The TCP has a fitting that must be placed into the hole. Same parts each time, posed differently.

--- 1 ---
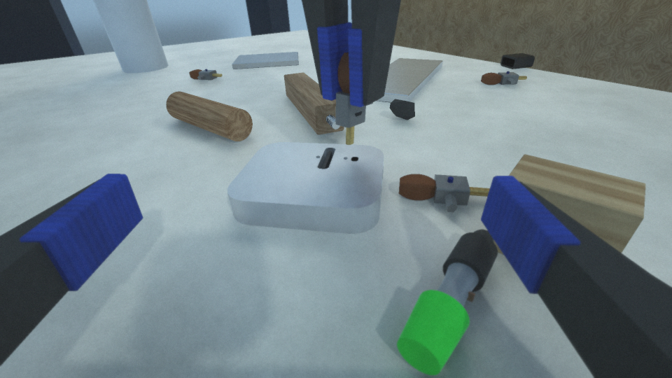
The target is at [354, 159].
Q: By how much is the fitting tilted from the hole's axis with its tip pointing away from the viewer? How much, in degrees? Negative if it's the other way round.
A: -4

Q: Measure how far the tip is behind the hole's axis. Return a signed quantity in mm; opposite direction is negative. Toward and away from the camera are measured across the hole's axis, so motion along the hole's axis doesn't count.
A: +0.3
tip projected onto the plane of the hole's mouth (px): [349, 158]

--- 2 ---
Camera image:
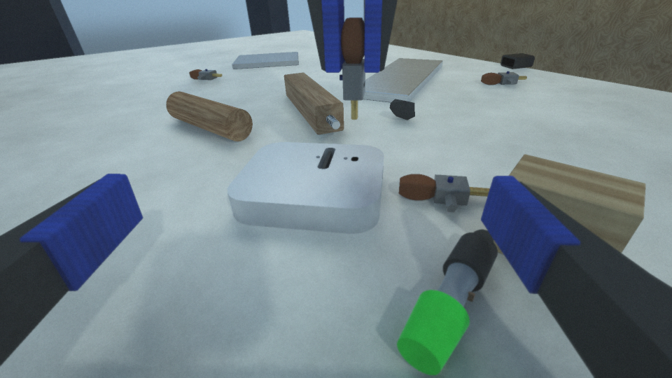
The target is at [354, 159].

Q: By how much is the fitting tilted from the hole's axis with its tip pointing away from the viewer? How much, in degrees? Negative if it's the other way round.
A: 0

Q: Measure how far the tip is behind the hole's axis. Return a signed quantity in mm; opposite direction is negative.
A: 0.0
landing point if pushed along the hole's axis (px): [354, 159]

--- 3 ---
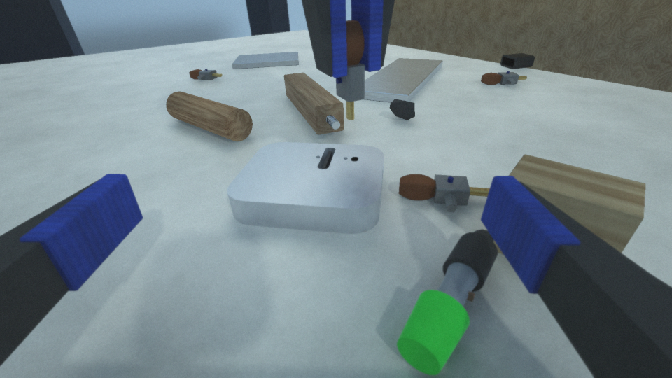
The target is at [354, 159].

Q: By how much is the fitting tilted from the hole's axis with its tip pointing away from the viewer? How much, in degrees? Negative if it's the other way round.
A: 0

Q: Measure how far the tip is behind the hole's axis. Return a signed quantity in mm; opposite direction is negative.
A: +2.8
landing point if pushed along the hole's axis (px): [350, 156]

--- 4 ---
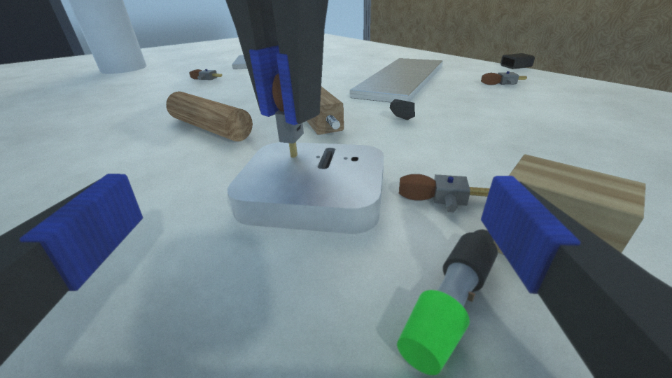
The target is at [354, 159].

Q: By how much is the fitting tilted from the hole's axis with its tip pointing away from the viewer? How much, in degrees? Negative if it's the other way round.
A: 0

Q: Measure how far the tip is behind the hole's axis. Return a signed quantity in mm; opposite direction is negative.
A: +7.6
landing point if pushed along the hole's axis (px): [294, 156]

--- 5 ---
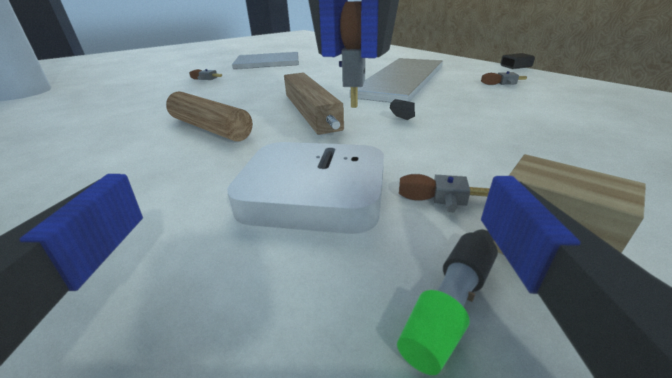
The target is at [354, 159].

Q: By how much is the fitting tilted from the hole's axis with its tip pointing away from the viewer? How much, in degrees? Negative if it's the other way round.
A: 0

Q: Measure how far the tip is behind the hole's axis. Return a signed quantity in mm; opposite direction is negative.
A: -0.1
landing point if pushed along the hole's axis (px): [354, 159]

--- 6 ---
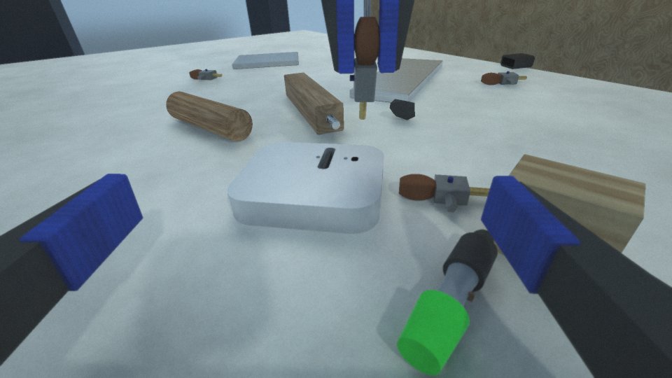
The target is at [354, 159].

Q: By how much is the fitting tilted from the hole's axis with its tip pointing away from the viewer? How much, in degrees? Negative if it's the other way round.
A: +6

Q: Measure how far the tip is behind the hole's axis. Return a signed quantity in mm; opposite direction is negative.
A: -0.4
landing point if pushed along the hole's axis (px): [362, 159]

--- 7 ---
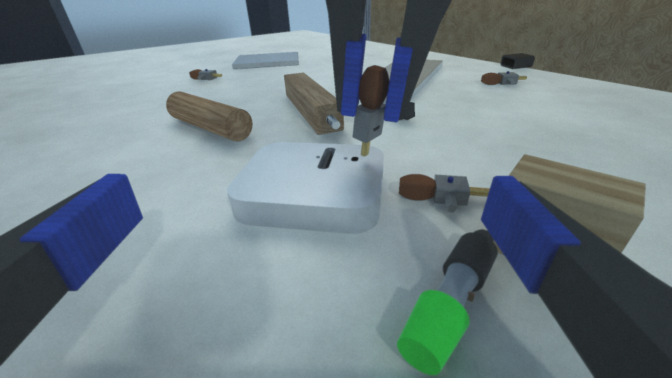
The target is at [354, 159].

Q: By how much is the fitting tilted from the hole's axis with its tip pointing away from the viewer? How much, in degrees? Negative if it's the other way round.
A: +4

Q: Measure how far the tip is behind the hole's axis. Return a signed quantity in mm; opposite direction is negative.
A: -2.9
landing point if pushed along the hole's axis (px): [364, 161]
